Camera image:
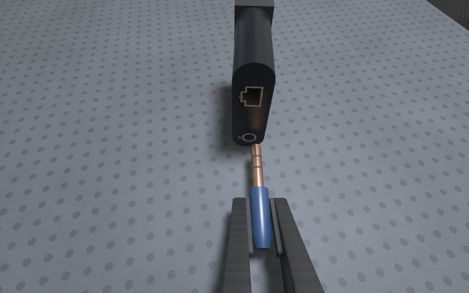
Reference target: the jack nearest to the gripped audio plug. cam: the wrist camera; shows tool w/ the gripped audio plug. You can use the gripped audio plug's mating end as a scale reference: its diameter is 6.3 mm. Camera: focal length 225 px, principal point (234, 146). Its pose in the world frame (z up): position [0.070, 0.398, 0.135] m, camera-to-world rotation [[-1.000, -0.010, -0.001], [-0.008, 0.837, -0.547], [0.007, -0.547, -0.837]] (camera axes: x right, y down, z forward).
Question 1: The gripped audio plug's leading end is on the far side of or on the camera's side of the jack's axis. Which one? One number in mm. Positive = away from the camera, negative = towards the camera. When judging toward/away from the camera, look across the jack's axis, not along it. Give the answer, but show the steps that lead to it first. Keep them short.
Tip at (255, 145), jack at (249, 137)
Gap along the axis ≈ 5.8 mm
Pushed straight in, it lands at (255, 137)
Its miss has a component of 0.4 px away from the camera
Scale that way ≈ 0.89 px/mm
Offset = 0.4 / 0.89 = 0.4 mm
Final answer: 0.4
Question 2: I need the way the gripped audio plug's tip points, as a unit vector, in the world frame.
[0.01, -1.00, 0.00]
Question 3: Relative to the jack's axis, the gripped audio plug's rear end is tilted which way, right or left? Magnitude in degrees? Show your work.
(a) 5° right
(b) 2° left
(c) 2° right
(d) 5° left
Tip at (255, 145)
50 mm back along its center line: (260, 226)
If it were straight, that would be at (257, 226)
The difference has a component of 3.8 px right
At about 1.96 px/mm, that's 3.8 / 1.96 = 1.9 mm
Its rear end leans asin(1.9 / 50) = 2° that way, so its tip points left
Final answer: c
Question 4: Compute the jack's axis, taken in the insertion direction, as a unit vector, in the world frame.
[-0.03, -1.00, 0.00]
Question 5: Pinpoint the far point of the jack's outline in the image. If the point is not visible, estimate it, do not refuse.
(249, 140)
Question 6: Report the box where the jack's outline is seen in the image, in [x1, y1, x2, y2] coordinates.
[243, 134, 254, 140]
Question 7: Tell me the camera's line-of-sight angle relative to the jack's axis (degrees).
55
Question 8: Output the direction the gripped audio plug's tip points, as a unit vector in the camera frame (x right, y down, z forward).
[0.00, -0.84, 0.55]
